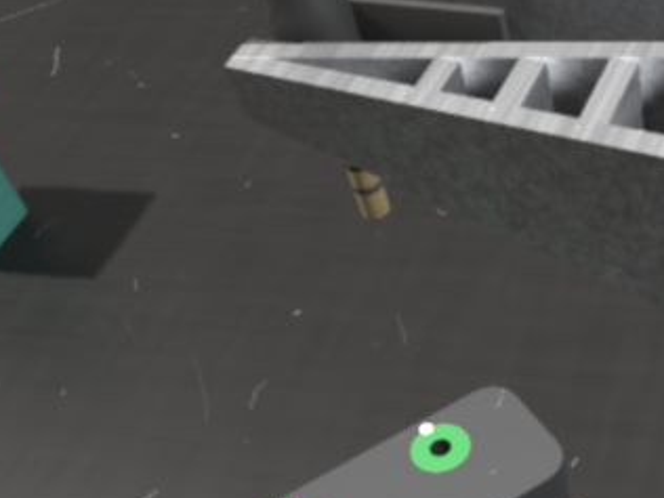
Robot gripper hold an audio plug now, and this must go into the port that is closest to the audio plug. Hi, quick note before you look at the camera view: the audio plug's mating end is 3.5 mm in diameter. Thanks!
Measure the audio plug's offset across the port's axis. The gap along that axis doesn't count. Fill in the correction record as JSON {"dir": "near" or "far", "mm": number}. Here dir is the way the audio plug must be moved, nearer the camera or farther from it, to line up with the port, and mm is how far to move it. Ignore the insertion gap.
{"dir": "far", "mm": 1.9}
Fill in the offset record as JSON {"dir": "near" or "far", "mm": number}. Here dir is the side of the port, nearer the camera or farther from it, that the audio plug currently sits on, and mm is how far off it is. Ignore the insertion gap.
{"dir": "near", "mm": 1.9}
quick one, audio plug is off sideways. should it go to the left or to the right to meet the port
to the left
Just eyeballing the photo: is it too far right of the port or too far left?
It's too far right.
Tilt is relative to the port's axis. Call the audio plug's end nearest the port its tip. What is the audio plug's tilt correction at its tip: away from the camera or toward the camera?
The tip needs 1.6° toward the camera.
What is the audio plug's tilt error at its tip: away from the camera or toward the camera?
The tip is off by 1.6° away from the camera.
